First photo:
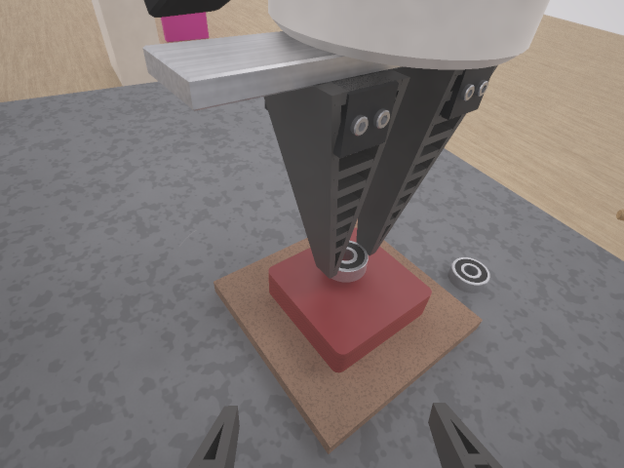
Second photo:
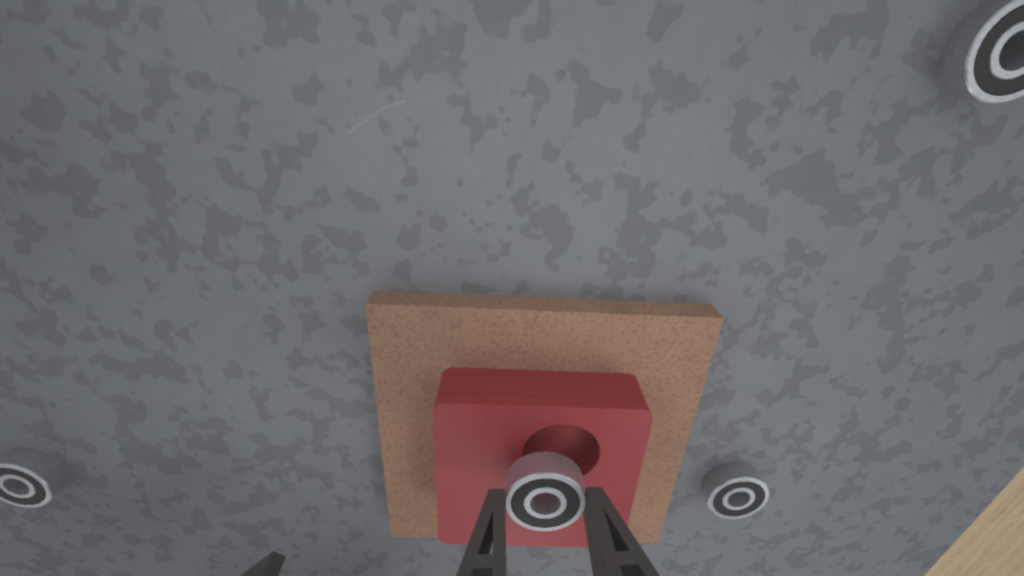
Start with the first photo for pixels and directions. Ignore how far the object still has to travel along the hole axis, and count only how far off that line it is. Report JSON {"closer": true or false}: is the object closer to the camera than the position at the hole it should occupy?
{"closer": true}
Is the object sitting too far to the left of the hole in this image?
No
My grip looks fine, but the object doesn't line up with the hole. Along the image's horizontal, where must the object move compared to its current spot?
To the left of it.
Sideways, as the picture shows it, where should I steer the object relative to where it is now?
Further left
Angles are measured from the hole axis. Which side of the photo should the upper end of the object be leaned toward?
The right.
